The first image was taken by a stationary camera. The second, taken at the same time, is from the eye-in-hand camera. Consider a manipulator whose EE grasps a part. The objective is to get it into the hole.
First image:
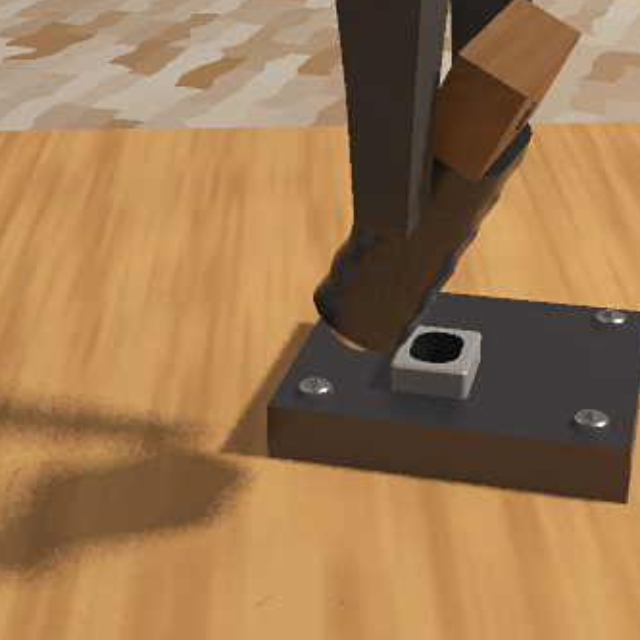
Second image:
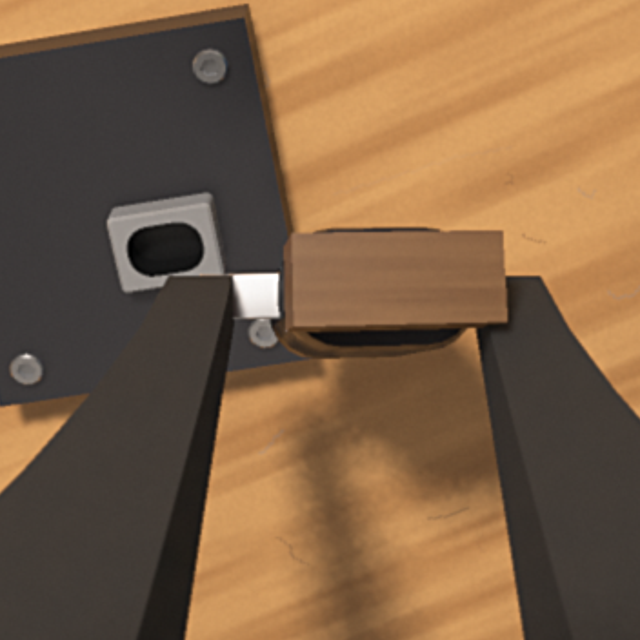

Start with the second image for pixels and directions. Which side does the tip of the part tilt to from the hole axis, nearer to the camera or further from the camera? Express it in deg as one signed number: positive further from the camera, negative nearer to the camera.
+28

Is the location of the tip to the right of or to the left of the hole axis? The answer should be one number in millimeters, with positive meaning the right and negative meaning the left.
+24.1

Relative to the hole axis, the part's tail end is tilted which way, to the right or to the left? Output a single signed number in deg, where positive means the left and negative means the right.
-2

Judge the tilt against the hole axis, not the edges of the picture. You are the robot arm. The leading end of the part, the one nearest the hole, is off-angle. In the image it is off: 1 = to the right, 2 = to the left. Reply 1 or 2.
2

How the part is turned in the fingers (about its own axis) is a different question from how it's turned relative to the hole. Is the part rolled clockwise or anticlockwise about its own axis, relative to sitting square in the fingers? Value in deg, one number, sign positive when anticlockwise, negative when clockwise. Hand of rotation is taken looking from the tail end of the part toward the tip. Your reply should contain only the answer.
+2

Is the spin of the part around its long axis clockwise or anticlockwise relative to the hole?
clockwise

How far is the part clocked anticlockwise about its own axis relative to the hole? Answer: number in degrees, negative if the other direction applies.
-10
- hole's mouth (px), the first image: (436, 347)
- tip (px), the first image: (358, 327)
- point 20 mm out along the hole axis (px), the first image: (439, 216)
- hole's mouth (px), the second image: (165, 249)
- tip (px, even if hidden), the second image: (349, 306)
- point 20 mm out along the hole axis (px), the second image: (145, 314)
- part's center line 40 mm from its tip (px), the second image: (391, 282)
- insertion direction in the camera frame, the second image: [0.00, -0.29, 0.96]
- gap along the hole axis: 13.2 mm
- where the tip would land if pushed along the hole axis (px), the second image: (349, 264)
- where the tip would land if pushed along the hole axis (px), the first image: (358, 418)
